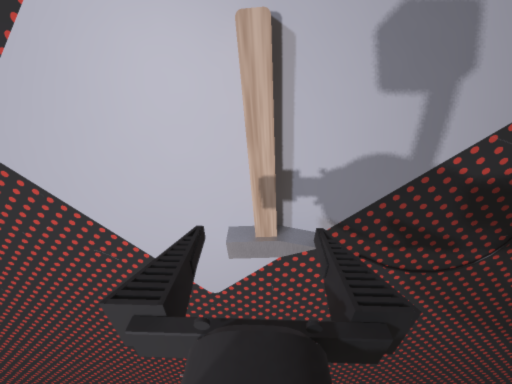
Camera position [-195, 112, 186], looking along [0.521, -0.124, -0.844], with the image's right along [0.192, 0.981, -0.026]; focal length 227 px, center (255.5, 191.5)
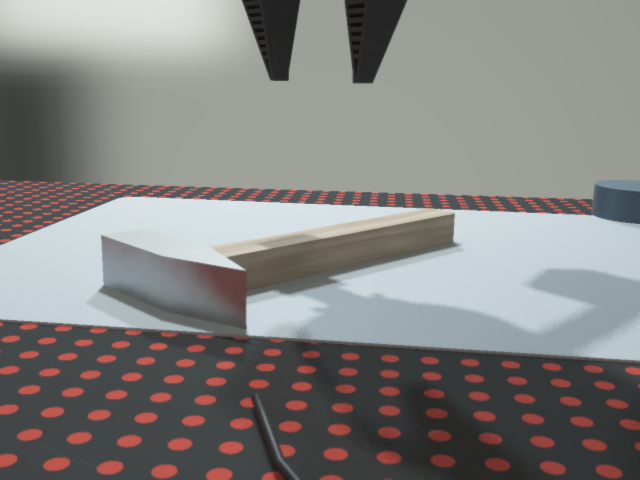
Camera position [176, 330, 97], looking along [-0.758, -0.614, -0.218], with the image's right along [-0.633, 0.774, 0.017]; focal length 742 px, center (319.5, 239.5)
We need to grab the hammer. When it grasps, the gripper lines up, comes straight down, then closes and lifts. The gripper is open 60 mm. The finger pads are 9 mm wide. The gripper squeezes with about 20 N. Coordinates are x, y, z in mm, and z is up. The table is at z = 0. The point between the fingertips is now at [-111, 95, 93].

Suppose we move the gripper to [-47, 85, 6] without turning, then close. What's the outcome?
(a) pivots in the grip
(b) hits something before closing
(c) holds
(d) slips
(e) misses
c
